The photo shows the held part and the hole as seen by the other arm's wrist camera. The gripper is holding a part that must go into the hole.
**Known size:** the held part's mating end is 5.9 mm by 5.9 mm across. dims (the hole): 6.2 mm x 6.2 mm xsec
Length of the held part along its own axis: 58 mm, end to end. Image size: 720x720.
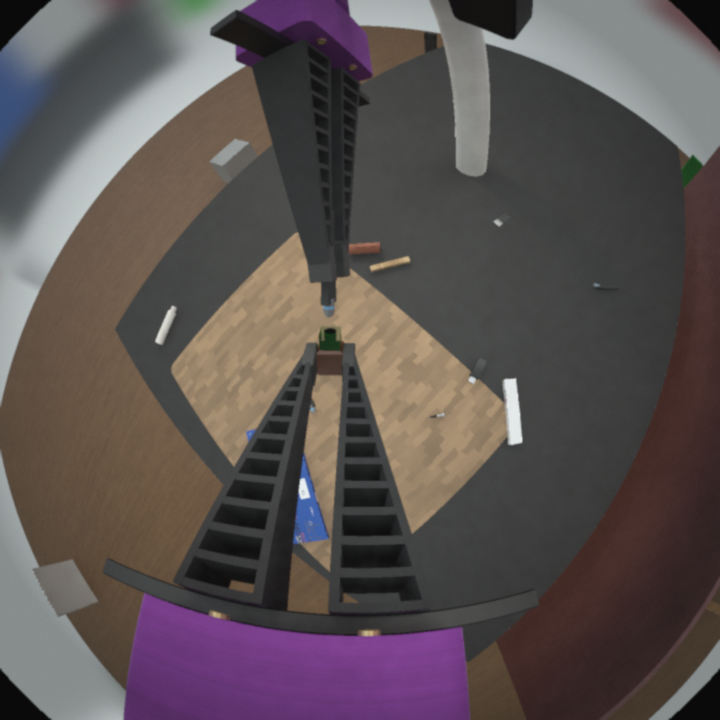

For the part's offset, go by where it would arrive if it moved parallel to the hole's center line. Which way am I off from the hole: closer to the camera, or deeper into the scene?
Deeper into the scene.
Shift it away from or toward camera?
Toward
